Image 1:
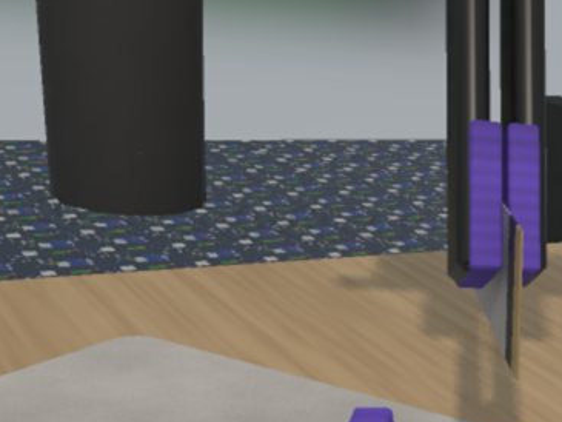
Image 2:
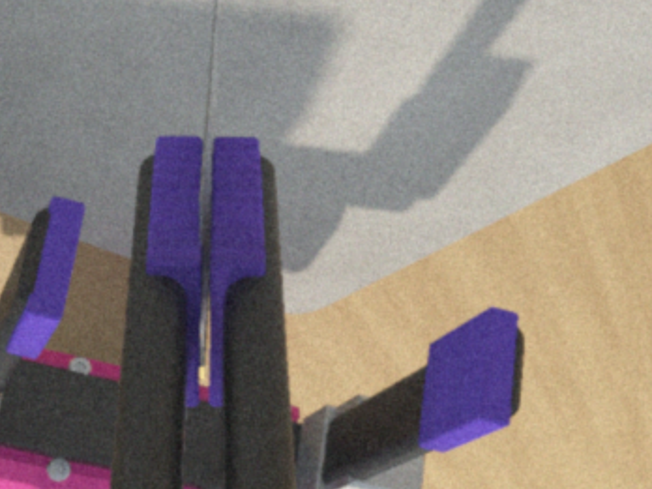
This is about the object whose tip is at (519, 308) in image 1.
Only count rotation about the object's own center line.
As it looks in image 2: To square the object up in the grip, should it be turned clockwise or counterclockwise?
Counterclockwise
